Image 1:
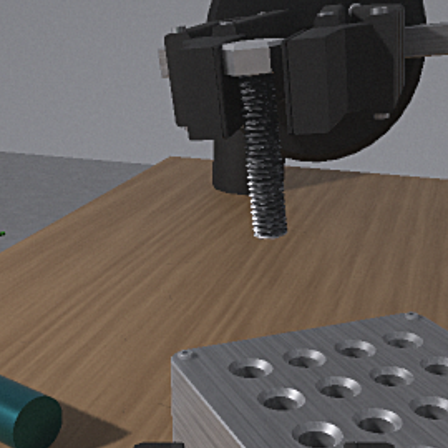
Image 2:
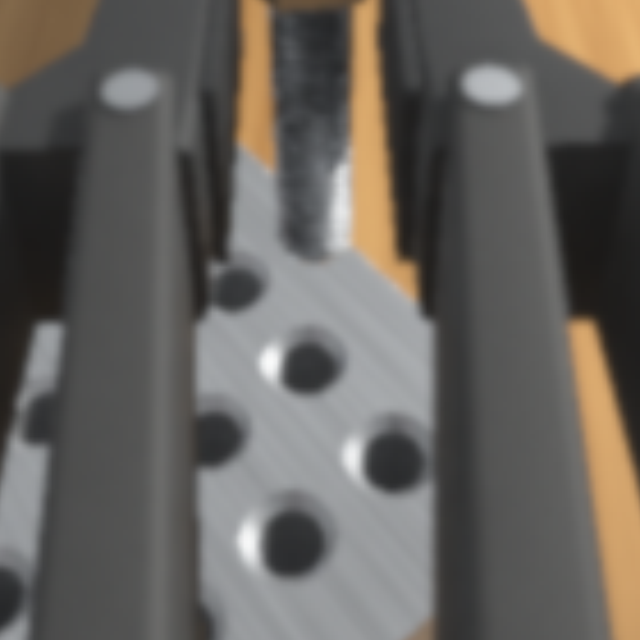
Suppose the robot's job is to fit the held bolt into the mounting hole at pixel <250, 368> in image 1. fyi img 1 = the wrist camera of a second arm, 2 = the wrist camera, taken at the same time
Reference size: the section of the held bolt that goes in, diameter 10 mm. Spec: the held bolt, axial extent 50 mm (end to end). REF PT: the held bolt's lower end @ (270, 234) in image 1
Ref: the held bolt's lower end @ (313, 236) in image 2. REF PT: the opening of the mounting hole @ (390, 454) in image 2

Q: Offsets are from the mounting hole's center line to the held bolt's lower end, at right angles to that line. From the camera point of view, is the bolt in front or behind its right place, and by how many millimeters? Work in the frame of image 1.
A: In front, 5.8 mm
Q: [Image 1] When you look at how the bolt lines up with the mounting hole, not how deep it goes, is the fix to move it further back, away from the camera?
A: Yes
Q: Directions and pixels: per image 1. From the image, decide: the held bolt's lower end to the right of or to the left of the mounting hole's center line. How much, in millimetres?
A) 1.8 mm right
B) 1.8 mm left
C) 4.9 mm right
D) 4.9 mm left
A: C
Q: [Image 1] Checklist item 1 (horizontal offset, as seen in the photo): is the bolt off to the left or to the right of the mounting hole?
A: Right
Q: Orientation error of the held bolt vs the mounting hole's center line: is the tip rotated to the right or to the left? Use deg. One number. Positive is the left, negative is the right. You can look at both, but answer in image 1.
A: -7
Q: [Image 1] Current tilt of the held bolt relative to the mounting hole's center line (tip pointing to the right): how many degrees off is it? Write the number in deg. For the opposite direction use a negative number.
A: 7
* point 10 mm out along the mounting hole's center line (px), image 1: (251, 339)
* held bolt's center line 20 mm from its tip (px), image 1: (264, 162)
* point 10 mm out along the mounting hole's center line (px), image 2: (384, 417)
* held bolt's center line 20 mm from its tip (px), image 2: (312, 123)
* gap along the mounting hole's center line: 45.4 mm
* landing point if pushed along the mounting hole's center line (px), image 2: (351, 428)
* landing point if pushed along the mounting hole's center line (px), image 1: (265, 376)
